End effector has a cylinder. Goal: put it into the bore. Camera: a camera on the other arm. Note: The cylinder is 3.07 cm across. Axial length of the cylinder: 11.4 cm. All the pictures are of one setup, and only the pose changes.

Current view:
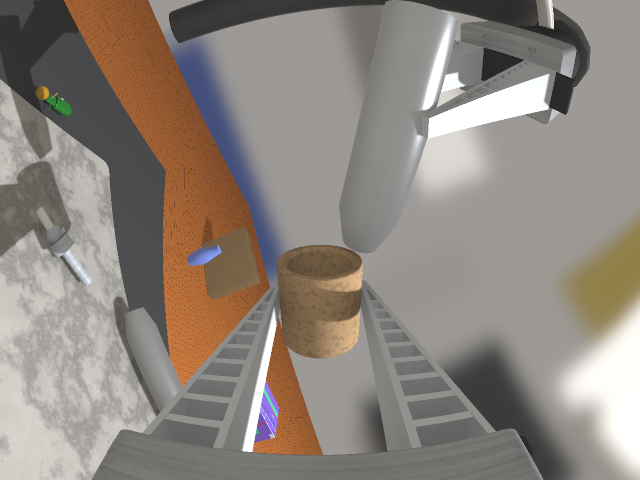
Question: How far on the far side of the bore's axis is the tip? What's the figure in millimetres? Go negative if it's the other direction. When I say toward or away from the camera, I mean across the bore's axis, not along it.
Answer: 17

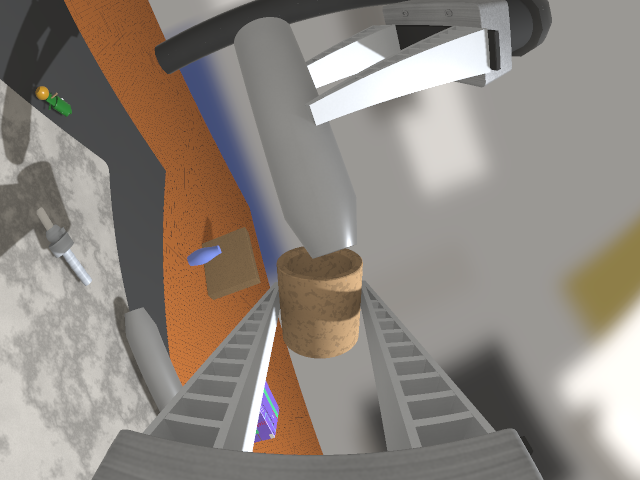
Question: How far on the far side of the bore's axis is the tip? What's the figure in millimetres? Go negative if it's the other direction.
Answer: -18
